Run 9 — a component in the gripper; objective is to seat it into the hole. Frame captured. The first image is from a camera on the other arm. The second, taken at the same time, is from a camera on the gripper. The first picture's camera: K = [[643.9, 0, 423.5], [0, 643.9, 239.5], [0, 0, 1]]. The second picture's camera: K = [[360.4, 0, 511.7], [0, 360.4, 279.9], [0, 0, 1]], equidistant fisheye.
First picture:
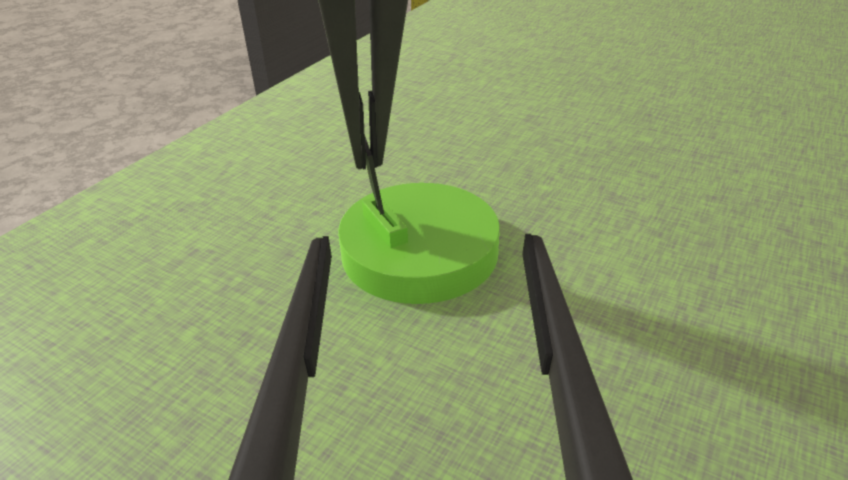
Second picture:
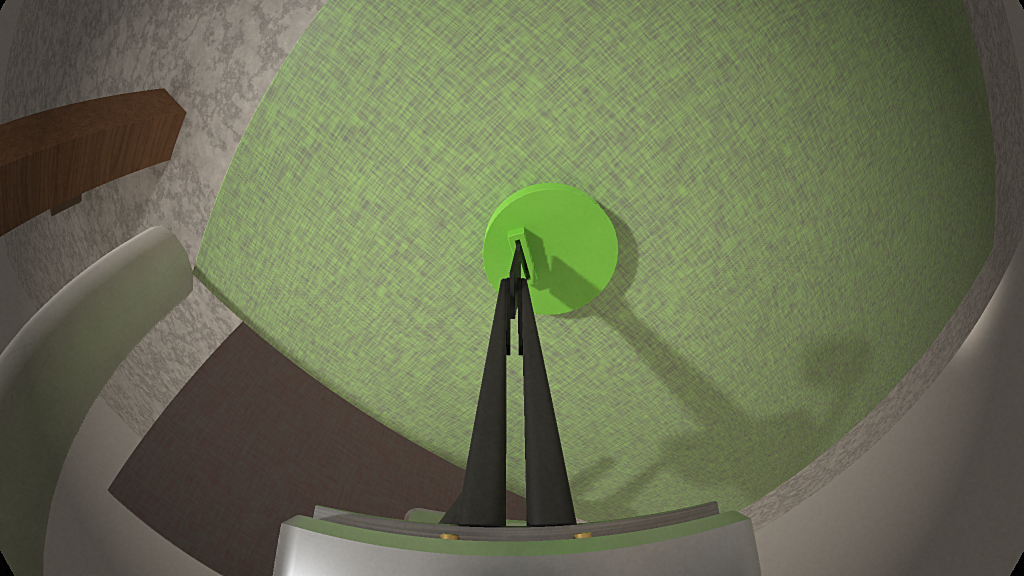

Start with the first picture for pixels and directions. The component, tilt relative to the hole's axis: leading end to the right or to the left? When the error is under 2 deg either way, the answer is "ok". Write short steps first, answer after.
Leading end at [377, 200]
30 mm back along its center line: [365, 145]
If it were straight, that would be at [372, 143]
The difference has a component of 7.2 px to the left
At about 2.27 px/mm, that's 7.2 / 2.27 = 3.2 mm
Its back end leans asin(3.2 / 30) = 6° that way, so its leading end points to the right
So: right
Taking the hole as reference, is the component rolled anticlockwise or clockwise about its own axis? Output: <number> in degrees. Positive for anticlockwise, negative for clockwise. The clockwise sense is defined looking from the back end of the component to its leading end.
-15
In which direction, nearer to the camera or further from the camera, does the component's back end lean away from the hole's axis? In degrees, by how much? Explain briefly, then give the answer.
If it were straight, the component would be seen about 57° from end-on
It's seen about 54° from end-on
Its back end leans 57 - 54 = 3° nearer to the camera, so its leading end points further from the camera
So: nearer, 3 deg
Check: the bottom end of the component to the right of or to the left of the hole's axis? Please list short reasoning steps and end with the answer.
Leading end at [377, 200], hole at [383, 213]
Gap along the axis ≈ 7.4 mm
Pushed straight in, it lands at [378, 213]
Its miss has a component of 5.2 px to the left
Scale that way ≈ 2.1 px/mm
Offset = 5.2 / 2.1 = 2.5 mm
So: left
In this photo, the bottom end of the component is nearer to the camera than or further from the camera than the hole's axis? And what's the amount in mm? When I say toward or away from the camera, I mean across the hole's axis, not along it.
further, 0.5 mm
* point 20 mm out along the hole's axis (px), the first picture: [381, 177]
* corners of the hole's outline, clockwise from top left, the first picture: [370, 201], [375, 200], [398, 225], [392, 227]
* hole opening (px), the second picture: [523, 260]
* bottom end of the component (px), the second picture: [519, 264]
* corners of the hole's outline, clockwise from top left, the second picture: [514, 240], [519, 239], [531, 279], [526, 280]
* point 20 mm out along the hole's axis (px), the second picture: [524, 277]
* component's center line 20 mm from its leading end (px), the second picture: [515, 283]
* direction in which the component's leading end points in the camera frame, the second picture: [0.11, -0.48, 0.87]
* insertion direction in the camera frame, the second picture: [0.00, -0.45, 0.89]
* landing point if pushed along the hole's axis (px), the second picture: [518, 259]
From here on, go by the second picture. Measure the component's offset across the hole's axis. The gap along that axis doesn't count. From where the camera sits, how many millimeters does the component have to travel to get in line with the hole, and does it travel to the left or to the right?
2.3 mm, to the right
